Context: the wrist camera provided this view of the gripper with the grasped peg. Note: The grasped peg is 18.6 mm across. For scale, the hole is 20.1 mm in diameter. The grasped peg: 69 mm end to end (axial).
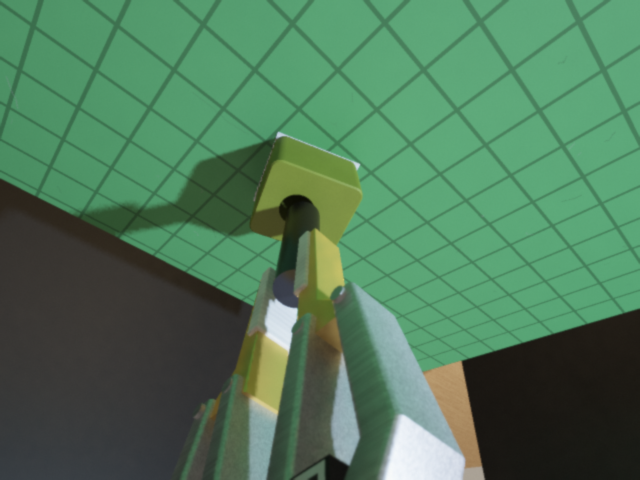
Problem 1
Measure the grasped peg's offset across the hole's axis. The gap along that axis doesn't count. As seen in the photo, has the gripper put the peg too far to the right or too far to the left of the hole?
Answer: It has put it too far to the right.

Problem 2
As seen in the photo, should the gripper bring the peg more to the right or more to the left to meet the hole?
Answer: It should bring it more to the left.

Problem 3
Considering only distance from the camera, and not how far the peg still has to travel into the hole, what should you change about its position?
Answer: Move it closer to the camera

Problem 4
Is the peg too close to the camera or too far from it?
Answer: Too far

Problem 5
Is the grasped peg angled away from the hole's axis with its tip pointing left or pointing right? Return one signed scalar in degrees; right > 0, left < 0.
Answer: 2

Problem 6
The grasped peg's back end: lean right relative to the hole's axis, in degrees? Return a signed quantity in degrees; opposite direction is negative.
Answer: -2

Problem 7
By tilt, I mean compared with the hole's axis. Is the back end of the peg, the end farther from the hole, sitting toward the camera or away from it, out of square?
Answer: Toward the camera
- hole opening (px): (296, 210)
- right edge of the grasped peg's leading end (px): (319, 218)
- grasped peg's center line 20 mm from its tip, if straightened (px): (302, 237)
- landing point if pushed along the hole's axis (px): (303, 215)
